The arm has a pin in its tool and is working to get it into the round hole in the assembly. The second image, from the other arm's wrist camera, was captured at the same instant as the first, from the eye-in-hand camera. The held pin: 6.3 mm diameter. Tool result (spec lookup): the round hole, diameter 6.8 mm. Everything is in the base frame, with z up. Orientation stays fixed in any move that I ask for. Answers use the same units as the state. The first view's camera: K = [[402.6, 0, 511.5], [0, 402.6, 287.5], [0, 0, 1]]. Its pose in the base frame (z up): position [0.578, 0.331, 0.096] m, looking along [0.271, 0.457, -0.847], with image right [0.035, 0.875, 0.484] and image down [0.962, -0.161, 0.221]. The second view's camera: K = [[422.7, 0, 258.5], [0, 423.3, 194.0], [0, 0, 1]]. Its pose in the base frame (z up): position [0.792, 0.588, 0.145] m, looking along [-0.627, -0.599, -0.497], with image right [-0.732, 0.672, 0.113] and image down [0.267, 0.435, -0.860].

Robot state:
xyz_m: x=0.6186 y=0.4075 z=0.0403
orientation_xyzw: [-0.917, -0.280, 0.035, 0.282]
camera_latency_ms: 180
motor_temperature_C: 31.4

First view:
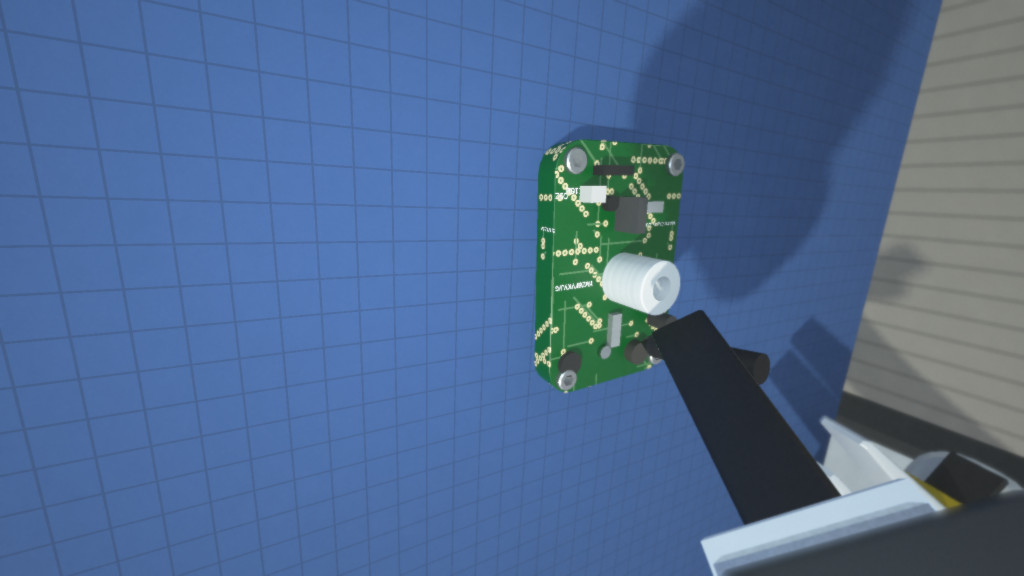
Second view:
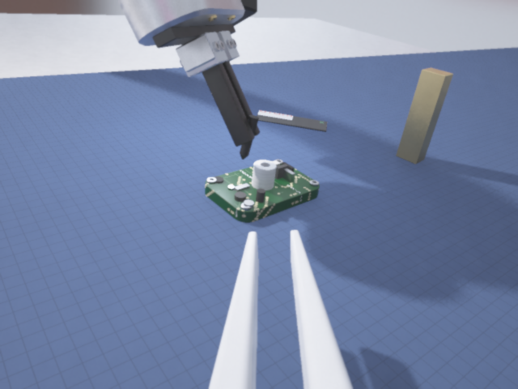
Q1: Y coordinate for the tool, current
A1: 0.4075 m

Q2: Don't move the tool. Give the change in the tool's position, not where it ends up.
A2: x=0.0000 y=0.0000 z=0.0000

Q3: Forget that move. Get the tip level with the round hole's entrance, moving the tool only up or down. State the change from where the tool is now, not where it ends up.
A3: x=0.0000 y=0.0000 z=-0.0029
